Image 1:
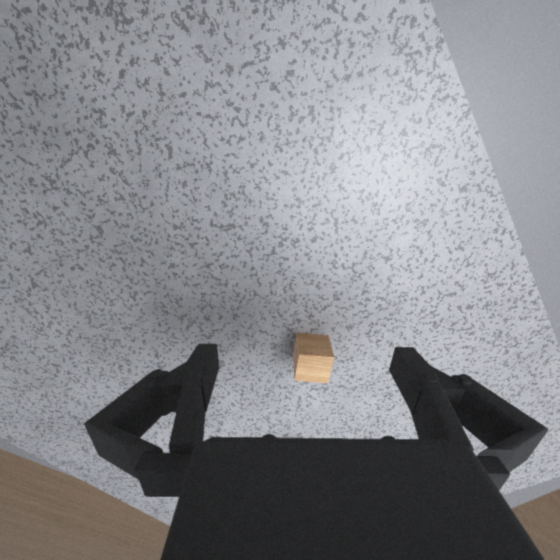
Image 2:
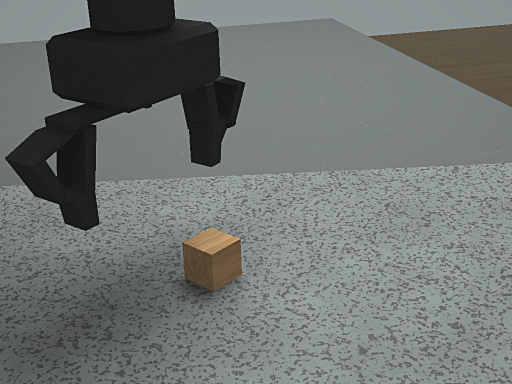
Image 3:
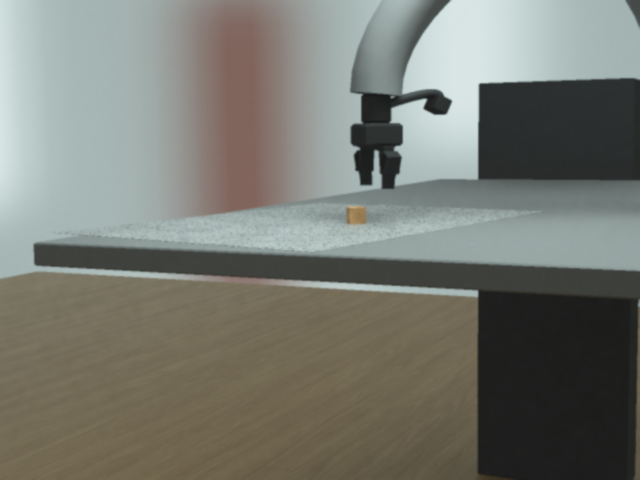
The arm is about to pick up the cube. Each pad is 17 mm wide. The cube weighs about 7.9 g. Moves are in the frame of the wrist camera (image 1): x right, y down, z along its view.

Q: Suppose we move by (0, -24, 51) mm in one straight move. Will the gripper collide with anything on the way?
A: Yes.

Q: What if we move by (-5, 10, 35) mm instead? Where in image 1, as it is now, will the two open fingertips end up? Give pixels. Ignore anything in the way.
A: (223, 355) and (360, 357)

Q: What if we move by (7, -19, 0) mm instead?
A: (232, 320) and (405, 323)

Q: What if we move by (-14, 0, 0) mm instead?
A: (192, 356) and (365, 359)

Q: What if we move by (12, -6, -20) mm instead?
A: (234, 355) and (438, 358)
